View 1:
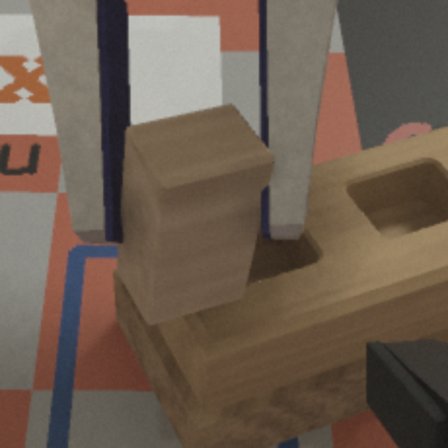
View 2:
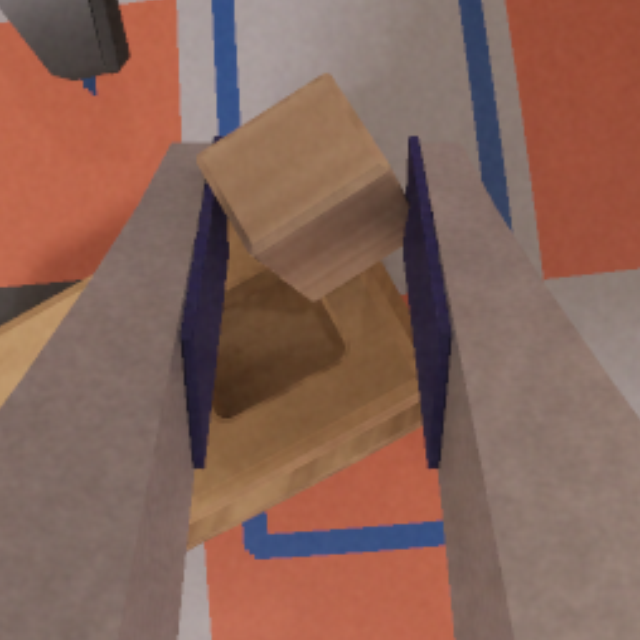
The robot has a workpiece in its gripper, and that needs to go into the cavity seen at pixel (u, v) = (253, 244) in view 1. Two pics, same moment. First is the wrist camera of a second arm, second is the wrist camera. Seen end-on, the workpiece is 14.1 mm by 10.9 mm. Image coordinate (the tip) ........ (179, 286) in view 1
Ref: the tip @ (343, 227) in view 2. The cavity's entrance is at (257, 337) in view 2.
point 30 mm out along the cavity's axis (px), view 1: (270, 59)
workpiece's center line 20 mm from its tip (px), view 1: (196, 170)
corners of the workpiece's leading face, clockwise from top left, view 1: (121, 273), (205, 250), (237, 298), (150, 324)
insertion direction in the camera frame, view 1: [-0.01, 0.62, 0.78]
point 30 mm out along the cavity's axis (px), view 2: (192, 287)
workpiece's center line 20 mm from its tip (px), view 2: (300, 175)
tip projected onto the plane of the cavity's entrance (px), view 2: (346, 232)
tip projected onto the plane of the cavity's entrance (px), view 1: (179, 298)
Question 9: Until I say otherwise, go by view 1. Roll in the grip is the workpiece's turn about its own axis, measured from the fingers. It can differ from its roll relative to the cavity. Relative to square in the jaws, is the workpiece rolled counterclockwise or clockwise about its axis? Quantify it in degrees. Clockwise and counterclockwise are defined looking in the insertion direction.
counterclockwise, 30.3 degrees
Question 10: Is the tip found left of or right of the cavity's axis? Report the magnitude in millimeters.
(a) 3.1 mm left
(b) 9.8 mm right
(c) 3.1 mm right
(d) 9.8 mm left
d
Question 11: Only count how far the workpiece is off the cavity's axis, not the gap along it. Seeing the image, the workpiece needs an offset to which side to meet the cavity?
The right
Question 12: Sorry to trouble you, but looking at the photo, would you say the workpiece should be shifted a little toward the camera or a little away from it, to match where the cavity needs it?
away
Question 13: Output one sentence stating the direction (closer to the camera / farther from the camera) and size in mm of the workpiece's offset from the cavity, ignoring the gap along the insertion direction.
The workpiece is 11.1 mm closer to the camera.
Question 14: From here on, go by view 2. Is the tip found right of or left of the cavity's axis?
right
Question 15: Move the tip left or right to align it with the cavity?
left
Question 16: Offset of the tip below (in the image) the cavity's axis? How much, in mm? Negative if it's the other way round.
-11.3
